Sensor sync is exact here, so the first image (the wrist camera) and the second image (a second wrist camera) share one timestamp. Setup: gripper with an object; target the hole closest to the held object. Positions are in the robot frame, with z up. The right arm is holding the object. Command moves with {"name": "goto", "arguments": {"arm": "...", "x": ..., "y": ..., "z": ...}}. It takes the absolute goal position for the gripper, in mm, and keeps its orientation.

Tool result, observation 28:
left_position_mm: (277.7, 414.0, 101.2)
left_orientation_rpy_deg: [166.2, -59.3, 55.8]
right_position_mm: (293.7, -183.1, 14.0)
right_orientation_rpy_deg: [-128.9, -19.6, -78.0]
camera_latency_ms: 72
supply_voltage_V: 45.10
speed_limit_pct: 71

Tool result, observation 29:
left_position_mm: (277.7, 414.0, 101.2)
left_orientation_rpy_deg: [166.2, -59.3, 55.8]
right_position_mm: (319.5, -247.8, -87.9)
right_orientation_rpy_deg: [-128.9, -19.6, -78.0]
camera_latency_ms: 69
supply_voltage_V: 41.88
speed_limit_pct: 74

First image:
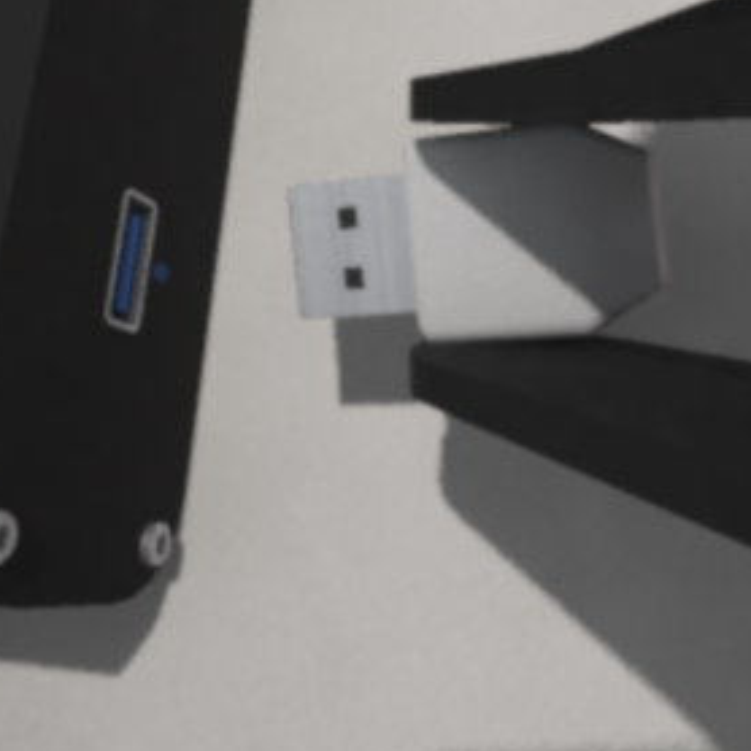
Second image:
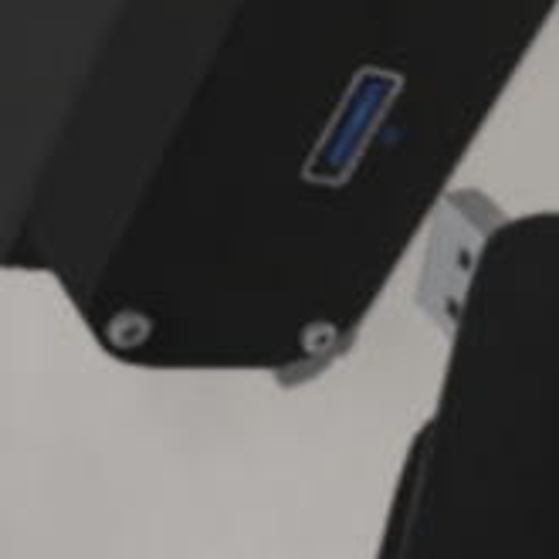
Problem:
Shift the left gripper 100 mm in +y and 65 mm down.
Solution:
{"name": "goto", "arguments": {"arm": "left", "x": 277.7, "y": 514.0, "z": 36.2}}

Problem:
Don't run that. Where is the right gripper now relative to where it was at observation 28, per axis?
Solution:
(25.8, -64.7, -101.9)
